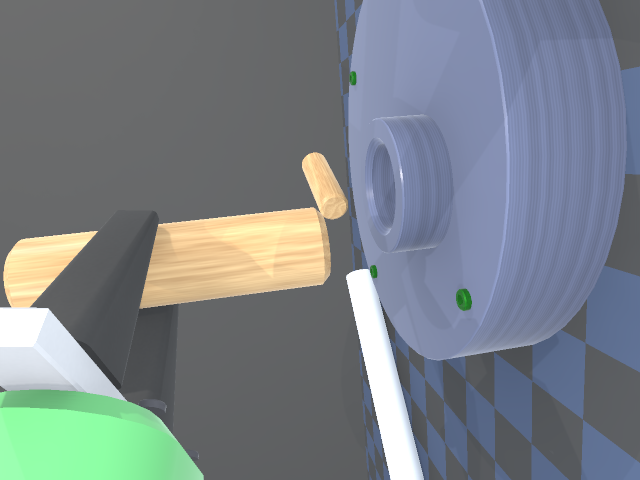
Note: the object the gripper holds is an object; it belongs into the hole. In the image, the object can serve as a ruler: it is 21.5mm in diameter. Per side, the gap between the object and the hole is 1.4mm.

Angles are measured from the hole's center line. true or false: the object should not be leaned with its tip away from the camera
false
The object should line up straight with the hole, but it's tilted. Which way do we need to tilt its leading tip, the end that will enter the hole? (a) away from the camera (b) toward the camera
a
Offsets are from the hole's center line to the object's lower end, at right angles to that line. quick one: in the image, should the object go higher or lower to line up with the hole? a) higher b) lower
a
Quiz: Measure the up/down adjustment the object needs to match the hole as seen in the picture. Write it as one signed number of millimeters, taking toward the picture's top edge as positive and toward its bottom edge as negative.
+14.5 mm
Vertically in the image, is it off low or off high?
Low
